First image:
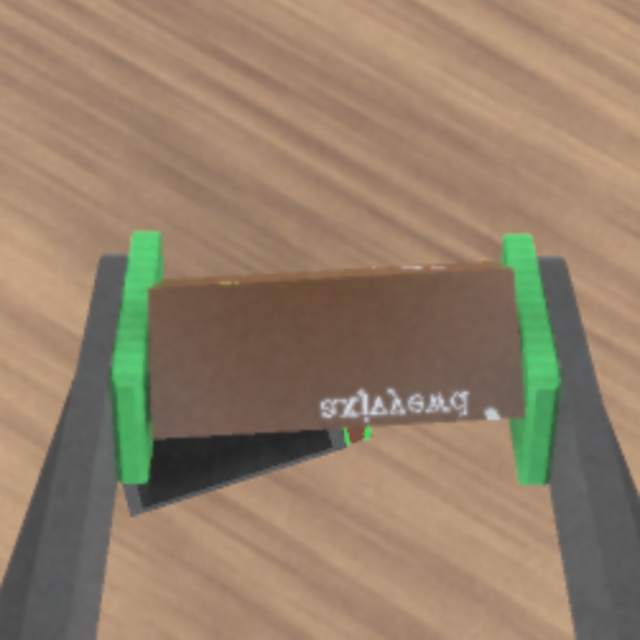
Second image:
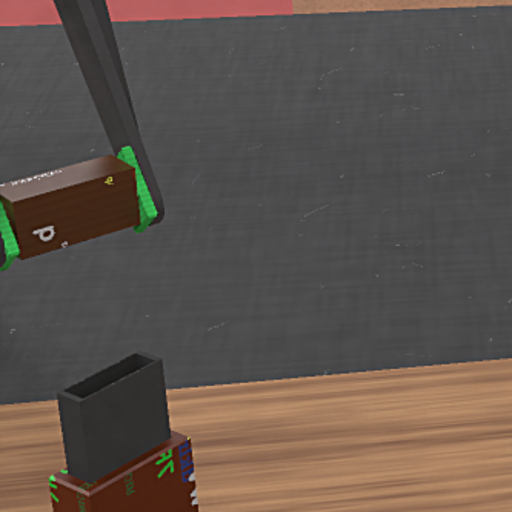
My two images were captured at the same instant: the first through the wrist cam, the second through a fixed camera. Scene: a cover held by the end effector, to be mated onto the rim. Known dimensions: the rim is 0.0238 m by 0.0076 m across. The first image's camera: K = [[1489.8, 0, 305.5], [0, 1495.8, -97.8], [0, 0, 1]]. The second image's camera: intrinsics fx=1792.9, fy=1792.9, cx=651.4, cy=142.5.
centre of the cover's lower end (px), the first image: (331, 336)
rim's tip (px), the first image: (229, 446)
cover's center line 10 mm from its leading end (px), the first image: (334, 348)
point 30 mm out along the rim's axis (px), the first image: (213, 501)
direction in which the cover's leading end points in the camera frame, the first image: [-0.01, 0.20, 0.98]
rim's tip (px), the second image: (110, 375)
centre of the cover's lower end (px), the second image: (71, 234)
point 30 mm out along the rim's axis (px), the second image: (94, 254)
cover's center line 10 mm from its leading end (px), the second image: (65, 190)
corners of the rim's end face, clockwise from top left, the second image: (56, 392), (139, 350), (162, 358), (79, 402)
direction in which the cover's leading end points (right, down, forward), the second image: [0.00, 0.93, 0.36]
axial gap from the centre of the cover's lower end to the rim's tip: 42.7 mm
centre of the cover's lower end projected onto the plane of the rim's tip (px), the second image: (95, 414)
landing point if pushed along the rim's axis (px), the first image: (322, 302)

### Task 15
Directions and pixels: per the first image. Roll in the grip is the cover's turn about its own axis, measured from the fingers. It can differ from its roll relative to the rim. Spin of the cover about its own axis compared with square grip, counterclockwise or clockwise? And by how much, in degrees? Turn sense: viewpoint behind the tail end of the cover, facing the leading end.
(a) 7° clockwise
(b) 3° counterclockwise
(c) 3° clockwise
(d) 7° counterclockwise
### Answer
b

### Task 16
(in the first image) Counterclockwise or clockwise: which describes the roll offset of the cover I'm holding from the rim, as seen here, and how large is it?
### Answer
Clockwise, 14°.

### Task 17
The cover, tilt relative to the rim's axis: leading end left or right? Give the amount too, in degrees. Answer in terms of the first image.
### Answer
0°

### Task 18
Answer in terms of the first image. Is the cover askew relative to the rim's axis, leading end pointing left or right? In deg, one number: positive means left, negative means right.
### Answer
0

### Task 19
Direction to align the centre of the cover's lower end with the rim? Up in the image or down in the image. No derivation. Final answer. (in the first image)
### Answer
down

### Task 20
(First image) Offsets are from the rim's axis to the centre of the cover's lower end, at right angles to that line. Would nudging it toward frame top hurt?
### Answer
Yes
